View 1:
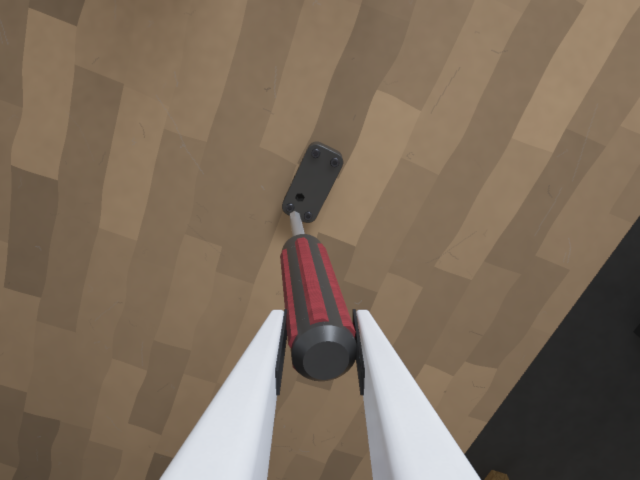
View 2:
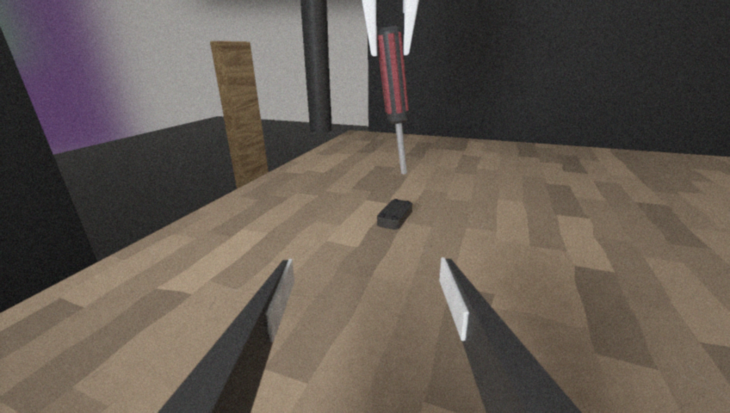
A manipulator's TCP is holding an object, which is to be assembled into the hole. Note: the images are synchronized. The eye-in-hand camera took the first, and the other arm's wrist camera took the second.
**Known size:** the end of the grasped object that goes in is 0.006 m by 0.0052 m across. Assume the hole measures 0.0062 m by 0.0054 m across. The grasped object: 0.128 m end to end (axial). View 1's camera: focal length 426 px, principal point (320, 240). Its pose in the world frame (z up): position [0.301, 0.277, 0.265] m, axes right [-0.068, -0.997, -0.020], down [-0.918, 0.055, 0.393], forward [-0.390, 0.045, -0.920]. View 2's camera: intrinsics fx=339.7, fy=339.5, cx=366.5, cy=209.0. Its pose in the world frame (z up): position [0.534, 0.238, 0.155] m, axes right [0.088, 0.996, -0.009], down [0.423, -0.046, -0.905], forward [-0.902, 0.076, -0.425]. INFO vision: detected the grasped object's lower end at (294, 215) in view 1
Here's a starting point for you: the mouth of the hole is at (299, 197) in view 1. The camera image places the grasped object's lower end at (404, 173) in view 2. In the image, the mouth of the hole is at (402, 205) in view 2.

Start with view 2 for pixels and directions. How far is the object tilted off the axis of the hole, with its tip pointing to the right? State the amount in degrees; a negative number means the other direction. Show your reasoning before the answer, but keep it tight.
Tip at (404, 173)
50 mm back along its center line: (398, 122)
If it were straight, that would be at (406, 121)
The difference has a component of 7.6 px to the left
At about 1.1 px/mm, that's 7.6 / 1.1 = 6.9 mm
Its back end leans asin(6.9 / 50) = 8° that way, so its tip points to the right
Final answer: 8

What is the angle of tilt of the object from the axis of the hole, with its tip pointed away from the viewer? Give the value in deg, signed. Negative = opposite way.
3
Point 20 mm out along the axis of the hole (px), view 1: (297, 207)
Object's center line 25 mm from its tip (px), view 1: (297, 231)
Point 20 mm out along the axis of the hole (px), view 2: (402, 187)
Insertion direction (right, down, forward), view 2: [0.01, 0.90, 0.43]
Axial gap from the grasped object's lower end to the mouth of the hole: 35.0 mm
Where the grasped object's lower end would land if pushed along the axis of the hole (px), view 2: (402, 205)
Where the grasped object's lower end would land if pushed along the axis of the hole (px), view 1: (298, 196)

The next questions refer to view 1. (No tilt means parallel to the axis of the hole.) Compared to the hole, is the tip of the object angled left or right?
Left.

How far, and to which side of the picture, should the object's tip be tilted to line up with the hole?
8° to the right

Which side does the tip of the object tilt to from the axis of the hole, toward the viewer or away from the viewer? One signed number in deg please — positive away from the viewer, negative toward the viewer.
3

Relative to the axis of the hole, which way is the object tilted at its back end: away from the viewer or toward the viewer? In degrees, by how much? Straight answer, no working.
3° toward
